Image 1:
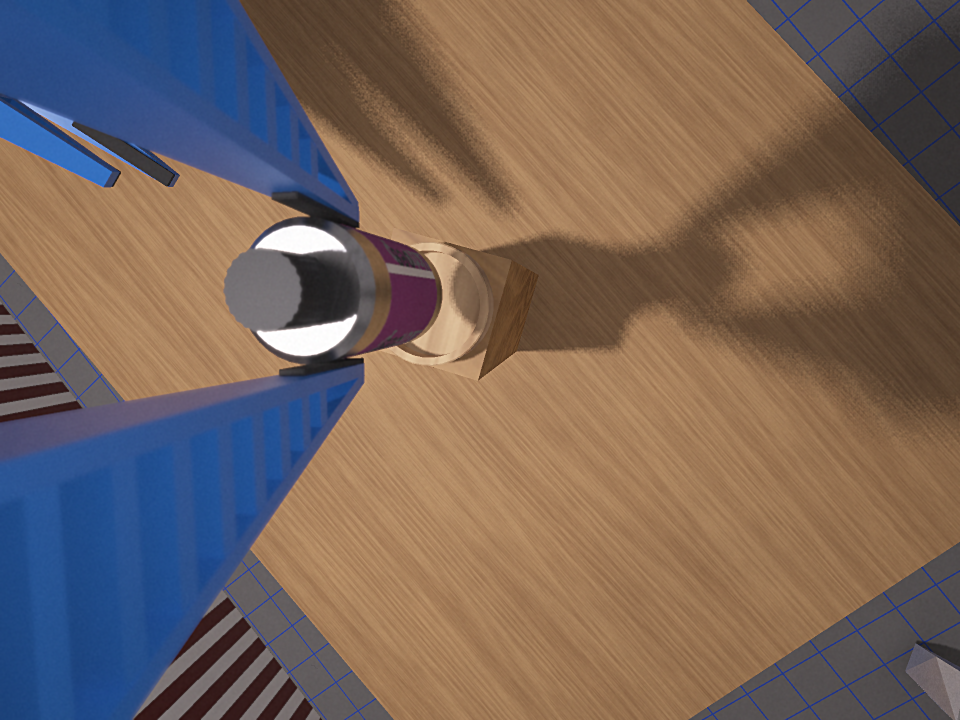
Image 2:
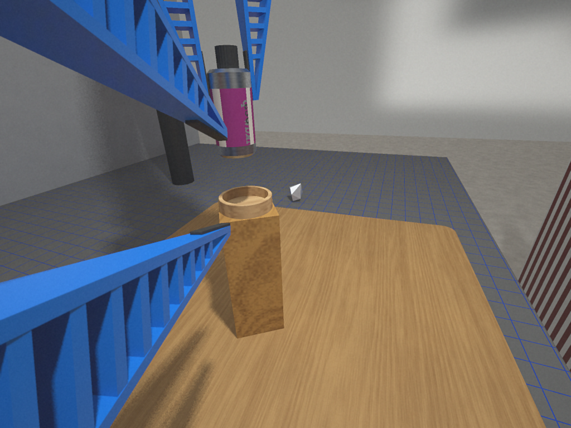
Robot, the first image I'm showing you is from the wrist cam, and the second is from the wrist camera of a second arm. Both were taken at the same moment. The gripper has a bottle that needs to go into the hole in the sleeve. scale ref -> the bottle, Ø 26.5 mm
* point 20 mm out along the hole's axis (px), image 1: (408, 305)
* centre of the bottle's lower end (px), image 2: (237, 154)
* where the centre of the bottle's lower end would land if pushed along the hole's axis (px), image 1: (427, 295)
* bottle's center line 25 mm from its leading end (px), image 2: (233, 116)
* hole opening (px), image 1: (427, 304)
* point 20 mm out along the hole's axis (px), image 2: (242, 168)
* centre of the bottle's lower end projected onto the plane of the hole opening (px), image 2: (241, 195)
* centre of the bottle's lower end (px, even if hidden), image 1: (396, 294)
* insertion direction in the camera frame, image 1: [0.18, -0.10, 0.98]
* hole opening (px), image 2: (245, 194)
